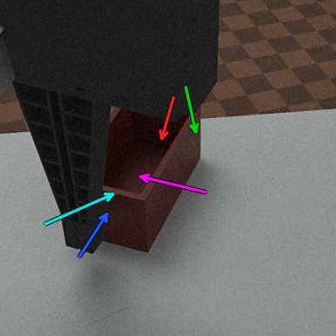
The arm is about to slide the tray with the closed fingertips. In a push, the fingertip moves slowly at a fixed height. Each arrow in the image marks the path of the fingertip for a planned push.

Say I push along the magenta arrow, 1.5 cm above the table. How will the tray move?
It slides along with almost no turn.

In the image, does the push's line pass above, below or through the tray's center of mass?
Through it

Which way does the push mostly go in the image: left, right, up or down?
left

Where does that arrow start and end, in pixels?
From (205, 192) to (140, 176)
